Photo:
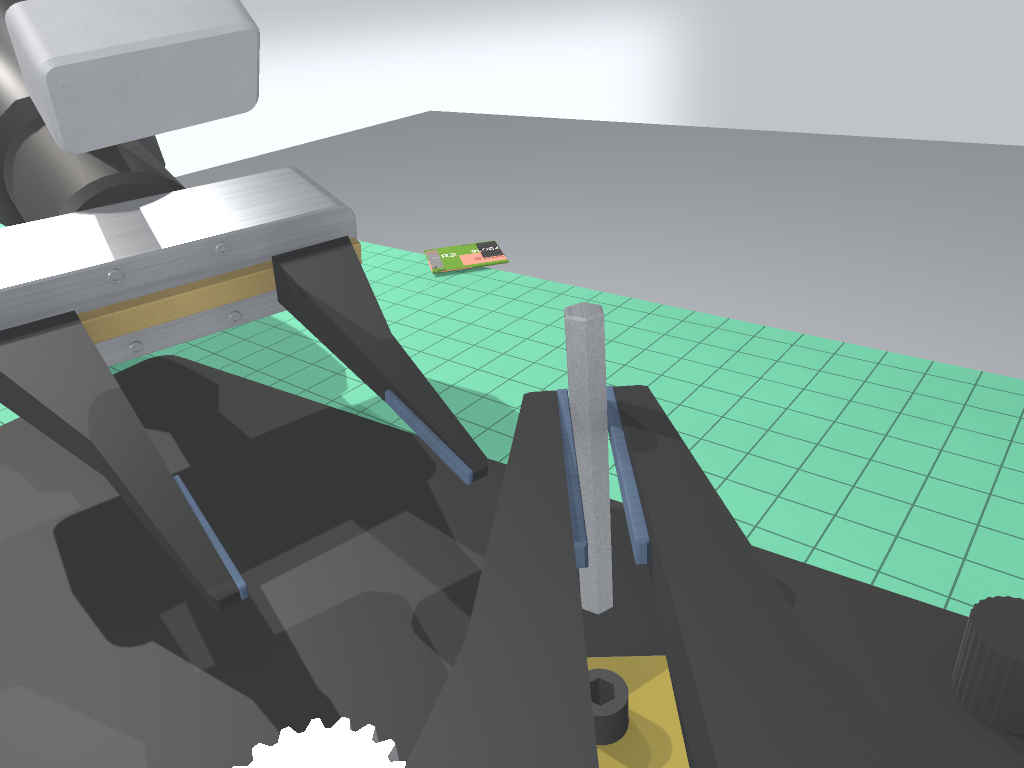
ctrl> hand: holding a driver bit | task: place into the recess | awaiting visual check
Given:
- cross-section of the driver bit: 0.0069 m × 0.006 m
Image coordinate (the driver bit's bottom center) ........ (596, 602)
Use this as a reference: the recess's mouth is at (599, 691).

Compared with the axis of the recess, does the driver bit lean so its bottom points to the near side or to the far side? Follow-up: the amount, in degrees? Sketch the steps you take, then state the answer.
If it were straight, the driver bit would be seen about 45° from end-on
It's seen about 44° from end-on
Its tail end leans 45 - 44 = 1° to the near side, so its bottom points to the far side
Answer: Far side, 1°

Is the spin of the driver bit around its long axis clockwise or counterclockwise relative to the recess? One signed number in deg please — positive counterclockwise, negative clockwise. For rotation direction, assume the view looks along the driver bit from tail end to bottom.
2

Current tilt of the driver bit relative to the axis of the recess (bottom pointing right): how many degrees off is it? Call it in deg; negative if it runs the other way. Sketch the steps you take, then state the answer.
Bottom at (596, 602)
50 mm back along its center line: (586, 379)
If it were straight, that would be at (589, 376)
The difference has a component of 3.1 px left
At about 6.15 px/mm, that's 3.1 / 6.15 = 0.5 mm
Its tail end leans asin(0.5 / 50) = 1° that way, so its bottom points right
Answer: 1

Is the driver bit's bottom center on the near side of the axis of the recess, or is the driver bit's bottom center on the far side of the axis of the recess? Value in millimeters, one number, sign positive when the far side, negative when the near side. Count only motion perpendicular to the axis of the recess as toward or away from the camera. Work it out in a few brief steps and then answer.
Bottom at (596, 602), recess at (599, 691)
Gap along the axis ≈ 28.4 mm
Pushed straight in, it lands at (599, 701)
Its miss has a component of 10.0 px to the near side
Scale that way ≈ 3.93 px/mm
Offset = 10.0 / 3.93 = 2.5 mm
Answer: -2.5

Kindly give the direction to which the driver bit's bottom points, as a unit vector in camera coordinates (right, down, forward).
[0.09, 0.87, 0.49]
